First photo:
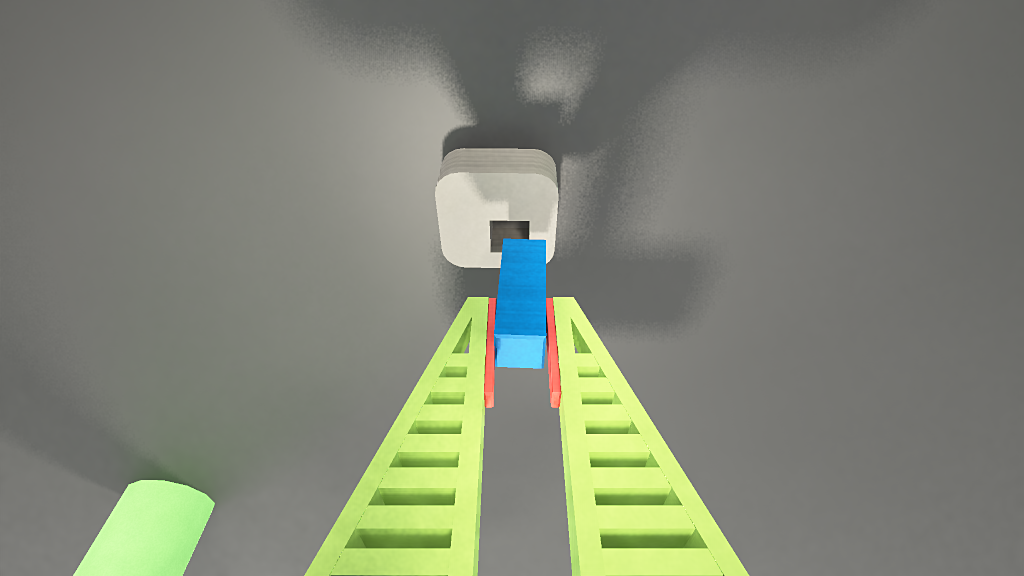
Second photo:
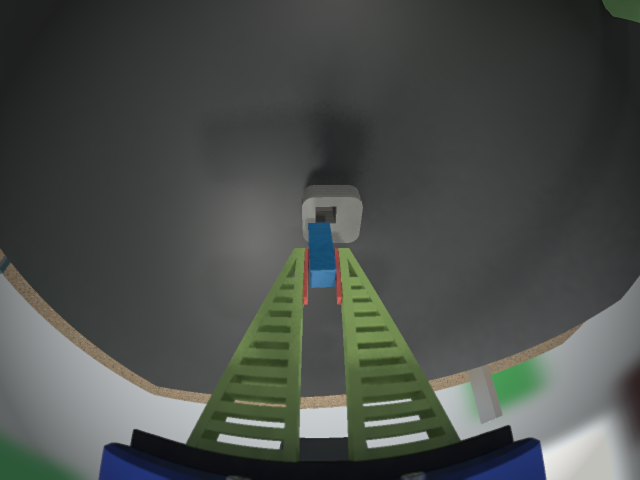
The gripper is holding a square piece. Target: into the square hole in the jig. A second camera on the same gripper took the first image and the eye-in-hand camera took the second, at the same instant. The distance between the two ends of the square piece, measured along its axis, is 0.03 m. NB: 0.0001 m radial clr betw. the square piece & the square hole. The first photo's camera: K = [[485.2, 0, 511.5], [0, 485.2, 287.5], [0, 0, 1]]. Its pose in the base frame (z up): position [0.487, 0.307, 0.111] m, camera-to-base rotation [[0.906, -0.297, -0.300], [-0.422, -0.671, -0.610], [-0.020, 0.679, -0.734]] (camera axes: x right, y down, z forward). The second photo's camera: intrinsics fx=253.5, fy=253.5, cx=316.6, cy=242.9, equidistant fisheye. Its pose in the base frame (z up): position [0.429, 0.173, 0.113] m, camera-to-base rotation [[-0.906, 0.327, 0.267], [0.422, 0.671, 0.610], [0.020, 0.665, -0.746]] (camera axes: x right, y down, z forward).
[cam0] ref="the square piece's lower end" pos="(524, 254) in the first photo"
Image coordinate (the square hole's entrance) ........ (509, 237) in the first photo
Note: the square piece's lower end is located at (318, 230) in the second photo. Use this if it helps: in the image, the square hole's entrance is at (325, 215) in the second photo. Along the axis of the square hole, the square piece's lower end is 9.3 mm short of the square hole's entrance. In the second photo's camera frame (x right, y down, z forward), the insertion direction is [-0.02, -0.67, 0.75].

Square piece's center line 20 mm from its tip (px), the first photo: (521, 315)
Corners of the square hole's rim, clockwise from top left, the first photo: (489, 220), (530, 221), (529, 252), (490, 252)
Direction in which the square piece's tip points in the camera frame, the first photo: [0.05, -0.69, 0.72]
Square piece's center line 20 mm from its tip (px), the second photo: (321, 261)
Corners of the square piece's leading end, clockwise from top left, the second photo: (309, 223), (328, 222), (328, 237), (309, 238)
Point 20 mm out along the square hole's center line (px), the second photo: (328, 242)
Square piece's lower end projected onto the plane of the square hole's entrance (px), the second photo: (318, 218)
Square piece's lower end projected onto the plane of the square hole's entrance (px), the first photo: (524, 231)

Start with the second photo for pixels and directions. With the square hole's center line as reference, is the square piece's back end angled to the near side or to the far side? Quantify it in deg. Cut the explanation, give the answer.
Near side, 1°

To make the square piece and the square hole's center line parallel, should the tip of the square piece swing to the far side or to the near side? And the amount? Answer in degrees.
Near side, 1°

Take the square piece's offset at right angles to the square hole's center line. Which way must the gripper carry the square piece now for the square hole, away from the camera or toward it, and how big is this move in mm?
Toward the camera, 2 mm.

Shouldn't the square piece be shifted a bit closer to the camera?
Yes

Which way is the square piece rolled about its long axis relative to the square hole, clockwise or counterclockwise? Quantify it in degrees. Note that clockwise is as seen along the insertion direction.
0°

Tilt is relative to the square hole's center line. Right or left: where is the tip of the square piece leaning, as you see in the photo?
left

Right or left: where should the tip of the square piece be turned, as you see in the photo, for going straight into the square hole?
right
